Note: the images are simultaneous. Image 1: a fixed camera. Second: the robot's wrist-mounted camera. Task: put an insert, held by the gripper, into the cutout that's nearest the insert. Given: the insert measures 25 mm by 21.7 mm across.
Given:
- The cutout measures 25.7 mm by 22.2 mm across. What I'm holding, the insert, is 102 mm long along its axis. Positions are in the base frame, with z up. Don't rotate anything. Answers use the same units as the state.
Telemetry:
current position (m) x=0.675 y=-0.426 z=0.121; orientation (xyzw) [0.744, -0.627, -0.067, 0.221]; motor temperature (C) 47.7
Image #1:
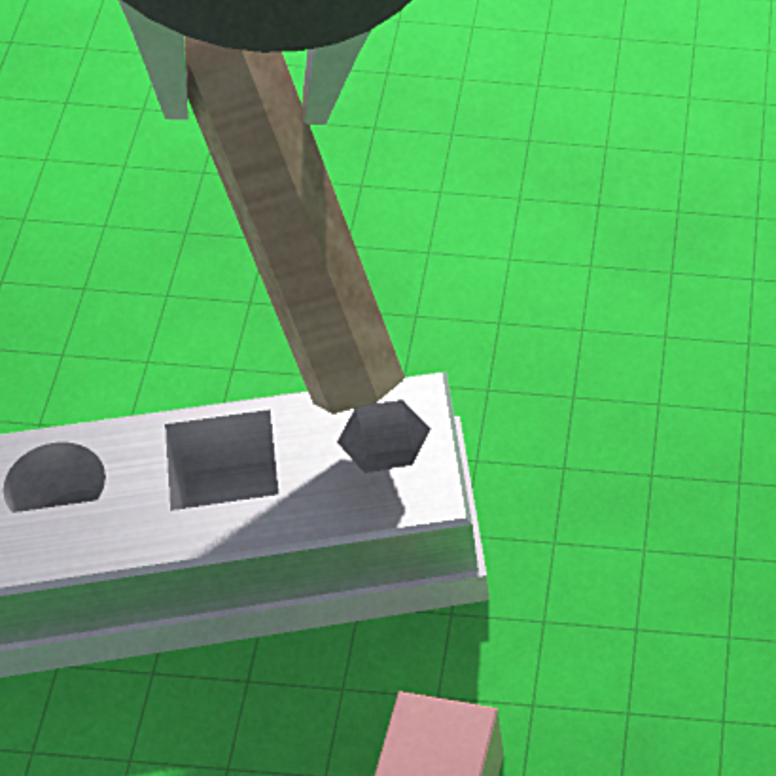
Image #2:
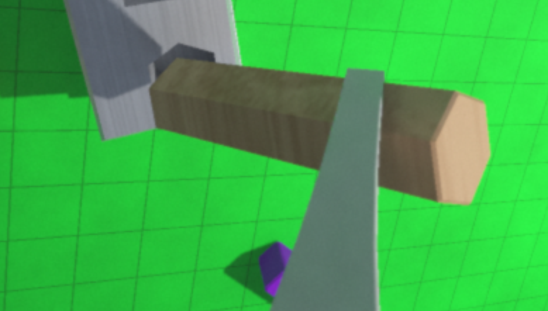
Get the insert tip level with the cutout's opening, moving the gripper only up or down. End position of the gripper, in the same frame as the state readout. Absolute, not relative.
x=0.675 y=-0.426 z=0.100

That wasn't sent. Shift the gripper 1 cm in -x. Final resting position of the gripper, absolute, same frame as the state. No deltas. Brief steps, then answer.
Now at x=0.675 y=-0.426 z=0.121
Move by x=-0.010 y=0.000 z=0.000
x: 0.675 - 0.010 = 0.665
y: -0.426 + 0.000 = -0.426
z: 0.121 + 0.000 = 0.121
So: x=0.665 y=-0.426 z=0.121
